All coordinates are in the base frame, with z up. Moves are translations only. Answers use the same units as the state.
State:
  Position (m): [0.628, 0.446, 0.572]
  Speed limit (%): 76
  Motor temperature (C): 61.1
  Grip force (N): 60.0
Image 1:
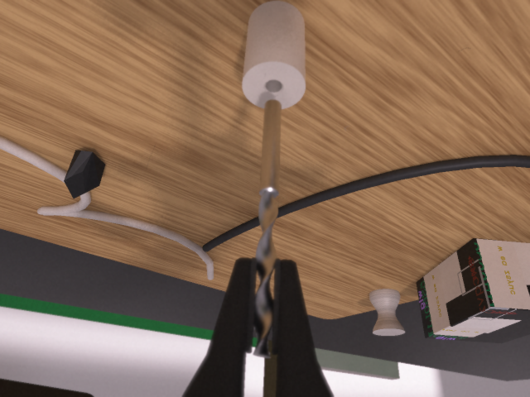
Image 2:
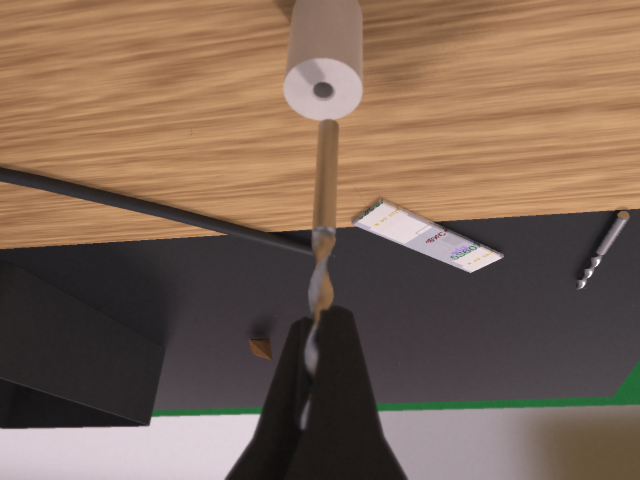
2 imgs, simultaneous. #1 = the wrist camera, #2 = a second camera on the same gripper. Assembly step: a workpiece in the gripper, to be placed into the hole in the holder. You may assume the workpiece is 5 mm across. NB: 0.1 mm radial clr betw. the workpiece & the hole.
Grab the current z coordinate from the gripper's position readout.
0.572 m
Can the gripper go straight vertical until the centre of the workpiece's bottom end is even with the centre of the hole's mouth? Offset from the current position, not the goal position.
[0.000, 0.000, -0.010]
